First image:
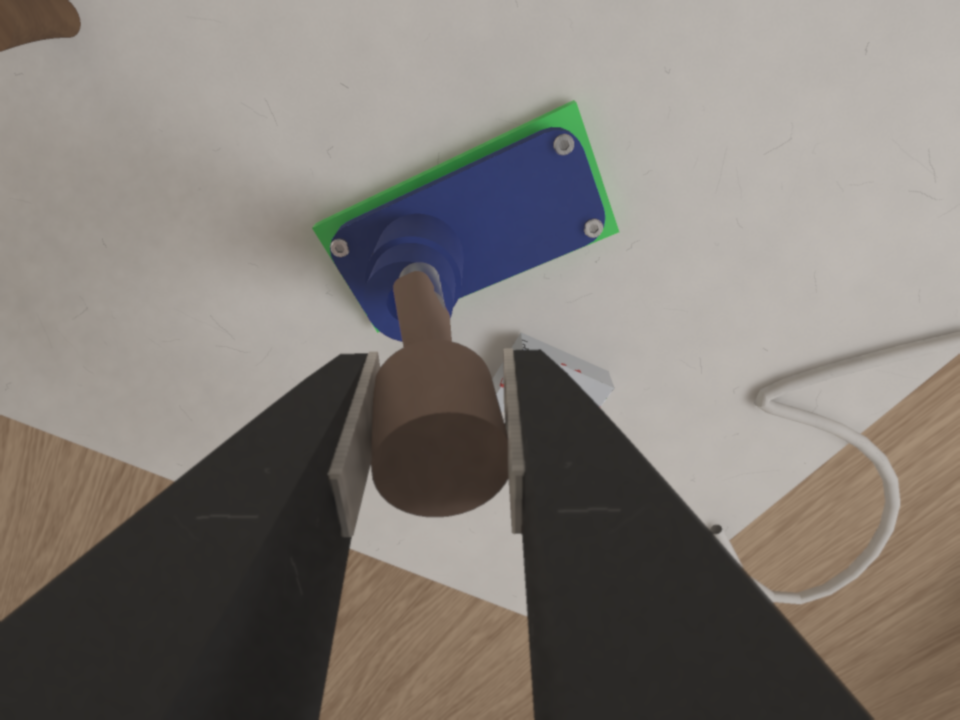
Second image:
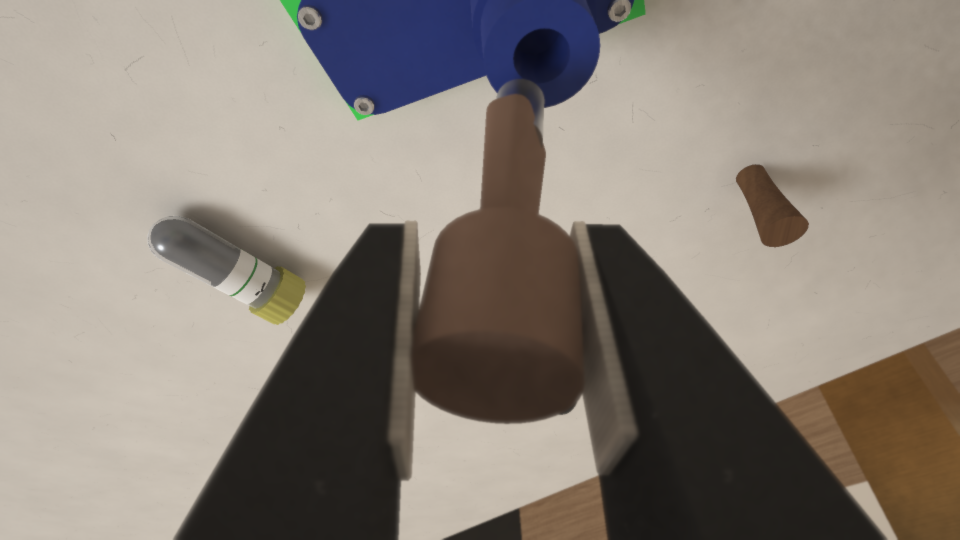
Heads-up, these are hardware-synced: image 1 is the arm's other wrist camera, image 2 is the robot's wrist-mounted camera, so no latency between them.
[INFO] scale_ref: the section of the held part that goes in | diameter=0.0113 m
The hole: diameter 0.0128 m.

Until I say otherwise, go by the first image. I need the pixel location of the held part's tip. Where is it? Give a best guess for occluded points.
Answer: [419, 280]

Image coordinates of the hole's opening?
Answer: [408, 303]

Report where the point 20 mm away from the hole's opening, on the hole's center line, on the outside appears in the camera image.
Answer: [400, 337]

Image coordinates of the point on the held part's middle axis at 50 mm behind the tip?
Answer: [432, 384]

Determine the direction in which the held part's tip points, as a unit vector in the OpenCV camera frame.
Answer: [-0.14, -0.54, 0.83]

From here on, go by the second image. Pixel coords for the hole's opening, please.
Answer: [541, 57]

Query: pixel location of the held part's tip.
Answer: [520, 100]

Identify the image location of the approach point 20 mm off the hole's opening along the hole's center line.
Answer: [553, 106]

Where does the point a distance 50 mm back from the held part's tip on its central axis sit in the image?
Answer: [505, 253]

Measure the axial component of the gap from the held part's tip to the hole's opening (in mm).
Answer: 3.6 mm

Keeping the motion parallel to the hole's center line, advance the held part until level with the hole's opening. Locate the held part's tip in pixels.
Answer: [518, 92]

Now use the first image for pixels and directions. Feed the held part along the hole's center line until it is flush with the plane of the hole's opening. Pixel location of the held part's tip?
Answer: [420, 275]

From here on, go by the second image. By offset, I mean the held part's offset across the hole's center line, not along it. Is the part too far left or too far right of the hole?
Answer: left

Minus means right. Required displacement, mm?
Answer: -6.7 mm

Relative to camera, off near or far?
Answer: Far

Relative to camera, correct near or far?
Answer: Near

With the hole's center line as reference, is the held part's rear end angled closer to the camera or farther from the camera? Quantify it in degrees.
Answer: closer, 4°
